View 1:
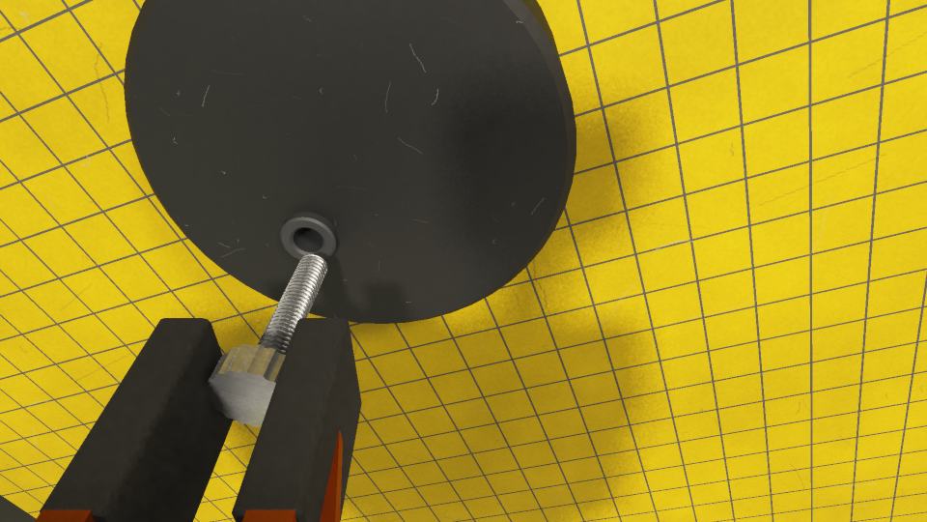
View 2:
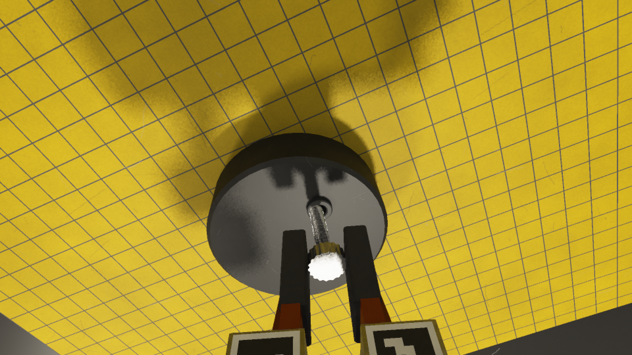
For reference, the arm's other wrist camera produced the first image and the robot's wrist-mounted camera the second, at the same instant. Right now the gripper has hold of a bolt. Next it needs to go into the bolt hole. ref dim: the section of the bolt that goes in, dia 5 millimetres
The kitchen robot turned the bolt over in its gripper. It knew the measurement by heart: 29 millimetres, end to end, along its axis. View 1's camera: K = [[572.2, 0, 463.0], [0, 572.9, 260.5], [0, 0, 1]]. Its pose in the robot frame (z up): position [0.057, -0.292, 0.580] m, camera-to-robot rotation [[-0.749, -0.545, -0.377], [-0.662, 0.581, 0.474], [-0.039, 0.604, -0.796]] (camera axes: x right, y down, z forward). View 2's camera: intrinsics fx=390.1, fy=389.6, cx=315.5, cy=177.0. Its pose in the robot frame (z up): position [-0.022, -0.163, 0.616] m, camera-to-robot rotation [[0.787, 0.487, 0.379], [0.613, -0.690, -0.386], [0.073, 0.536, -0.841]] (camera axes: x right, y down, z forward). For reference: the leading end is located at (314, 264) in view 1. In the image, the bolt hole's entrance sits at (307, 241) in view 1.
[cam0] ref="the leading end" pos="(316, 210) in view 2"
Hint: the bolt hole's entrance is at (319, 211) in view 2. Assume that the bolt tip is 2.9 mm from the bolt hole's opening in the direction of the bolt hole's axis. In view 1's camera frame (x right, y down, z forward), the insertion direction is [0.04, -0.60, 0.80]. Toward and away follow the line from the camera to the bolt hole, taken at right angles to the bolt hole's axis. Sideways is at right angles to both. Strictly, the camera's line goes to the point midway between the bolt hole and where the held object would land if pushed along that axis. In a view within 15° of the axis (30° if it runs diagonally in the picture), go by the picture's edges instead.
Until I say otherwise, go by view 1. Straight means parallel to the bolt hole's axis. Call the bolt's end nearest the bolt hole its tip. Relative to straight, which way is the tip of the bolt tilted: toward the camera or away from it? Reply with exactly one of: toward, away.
toward

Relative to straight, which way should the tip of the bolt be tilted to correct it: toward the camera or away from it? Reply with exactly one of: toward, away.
away

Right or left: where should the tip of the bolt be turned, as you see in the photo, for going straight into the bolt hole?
left

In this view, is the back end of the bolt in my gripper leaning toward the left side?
Yes

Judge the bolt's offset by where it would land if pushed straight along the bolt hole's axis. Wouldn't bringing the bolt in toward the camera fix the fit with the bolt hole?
Yes

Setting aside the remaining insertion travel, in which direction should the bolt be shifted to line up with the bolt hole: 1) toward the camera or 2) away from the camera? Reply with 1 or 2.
1

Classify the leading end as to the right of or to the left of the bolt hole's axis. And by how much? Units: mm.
Right, 2.6 mm
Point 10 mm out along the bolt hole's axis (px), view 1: (291, 277)
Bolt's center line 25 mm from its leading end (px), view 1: (261, 375)
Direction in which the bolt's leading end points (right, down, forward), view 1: [0.09, -0.62, 0.78]
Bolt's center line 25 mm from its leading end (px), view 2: (325, 257)
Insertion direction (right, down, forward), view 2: [-0.07, -0.54, 0.84]
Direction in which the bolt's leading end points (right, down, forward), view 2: [-0.12, -0.52, 0.85]
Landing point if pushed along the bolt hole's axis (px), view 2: (315, 205)
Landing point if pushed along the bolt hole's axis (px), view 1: (318, 254)
